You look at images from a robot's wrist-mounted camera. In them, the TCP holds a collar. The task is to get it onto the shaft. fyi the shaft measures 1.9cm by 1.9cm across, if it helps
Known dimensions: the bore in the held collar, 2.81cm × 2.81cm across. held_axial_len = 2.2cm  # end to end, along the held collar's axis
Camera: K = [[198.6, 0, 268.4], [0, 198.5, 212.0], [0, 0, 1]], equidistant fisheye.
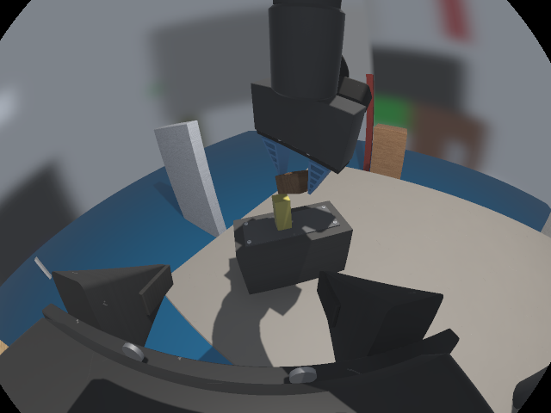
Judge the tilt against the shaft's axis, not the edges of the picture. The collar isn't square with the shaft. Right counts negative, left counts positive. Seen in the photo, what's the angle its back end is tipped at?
5.7°

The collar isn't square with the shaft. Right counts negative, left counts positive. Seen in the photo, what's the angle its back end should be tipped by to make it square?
-5.7°

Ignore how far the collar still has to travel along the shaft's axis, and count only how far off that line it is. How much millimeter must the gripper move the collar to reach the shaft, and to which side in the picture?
21.5 mm to the left

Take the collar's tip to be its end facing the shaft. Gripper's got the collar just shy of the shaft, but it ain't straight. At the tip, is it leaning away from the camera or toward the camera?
Toward

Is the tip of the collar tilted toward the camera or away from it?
toward

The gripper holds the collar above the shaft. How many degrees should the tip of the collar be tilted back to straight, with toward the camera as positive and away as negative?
-20.4°
